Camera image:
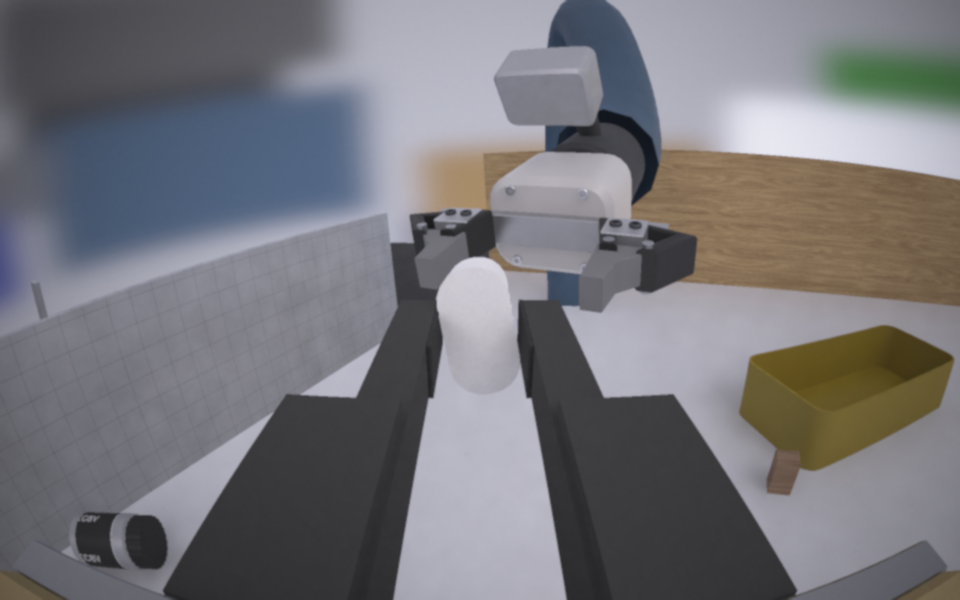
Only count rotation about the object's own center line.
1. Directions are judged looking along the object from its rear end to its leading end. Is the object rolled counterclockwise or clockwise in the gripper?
counterclockwise
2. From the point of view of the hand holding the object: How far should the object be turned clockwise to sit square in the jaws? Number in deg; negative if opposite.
+10.2
